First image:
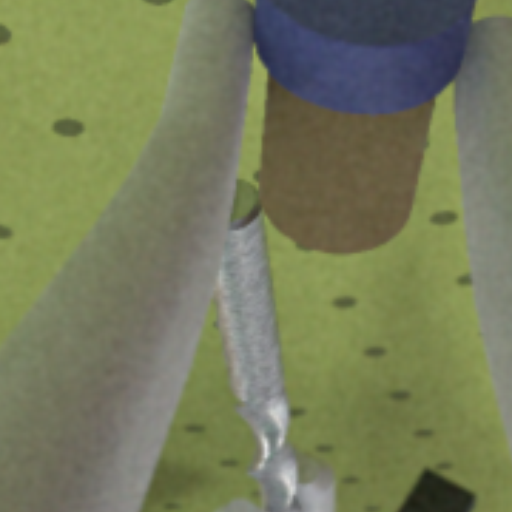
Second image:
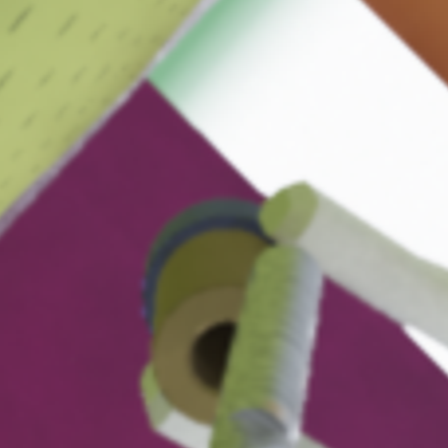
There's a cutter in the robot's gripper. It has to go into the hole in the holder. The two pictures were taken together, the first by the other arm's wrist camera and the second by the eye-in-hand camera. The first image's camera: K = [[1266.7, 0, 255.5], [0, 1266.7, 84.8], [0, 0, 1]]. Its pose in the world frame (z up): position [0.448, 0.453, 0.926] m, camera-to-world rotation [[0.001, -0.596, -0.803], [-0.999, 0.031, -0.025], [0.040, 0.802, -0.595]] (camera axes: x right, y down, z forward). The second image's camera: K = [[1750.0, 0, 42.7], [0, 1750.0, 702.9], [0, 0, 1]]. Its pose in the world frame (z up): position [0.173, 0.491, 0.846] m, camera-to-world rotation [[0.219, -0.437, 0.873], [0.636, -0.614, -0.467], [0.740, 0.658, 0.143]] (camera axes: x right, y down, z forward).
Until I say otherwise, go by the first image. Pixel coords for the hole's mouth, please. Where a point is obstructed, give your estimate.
(335, 194)

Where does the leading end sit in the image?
(228, 200)

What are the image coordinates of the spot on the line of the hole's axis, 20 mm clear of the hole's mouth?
(318, 313)

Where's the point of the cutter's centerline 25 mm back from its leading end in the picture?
(249, 334)

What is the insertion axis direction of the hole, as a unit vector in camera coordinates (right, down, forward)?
[0.05, -0.70, -0.71]

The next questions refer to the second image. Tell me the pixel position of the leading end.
(286, 277)

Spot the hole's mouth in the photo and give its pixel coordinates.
(227, 358)

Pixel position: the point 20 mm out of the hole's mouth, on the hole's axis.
(229, 430)

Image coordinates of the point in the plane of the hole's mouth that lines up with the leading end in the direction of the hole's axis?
(284, 267)

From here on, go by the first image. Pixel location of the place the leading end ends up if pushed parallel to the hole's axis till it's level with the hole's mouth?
(229, 178)

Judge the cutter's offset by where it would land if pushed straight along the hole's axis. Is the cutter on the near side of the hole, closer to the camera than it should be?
No

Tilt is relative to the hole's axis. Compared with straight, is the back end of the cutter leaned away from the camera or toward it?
Away from the camera

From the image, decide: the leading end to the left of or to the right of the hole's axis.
left

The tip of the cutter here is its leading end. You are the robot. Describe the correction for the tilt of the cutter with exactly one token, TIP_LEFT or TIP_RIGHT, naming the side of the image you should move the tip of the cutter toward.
TIP_RIGHT

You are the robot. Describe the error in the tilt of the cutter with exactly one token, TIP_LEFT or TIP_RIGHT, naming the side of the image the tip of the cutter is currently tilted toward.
TIP_LEFT

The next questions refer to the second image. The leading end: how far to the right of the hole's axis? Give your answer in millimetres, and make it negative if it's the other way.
+6.3
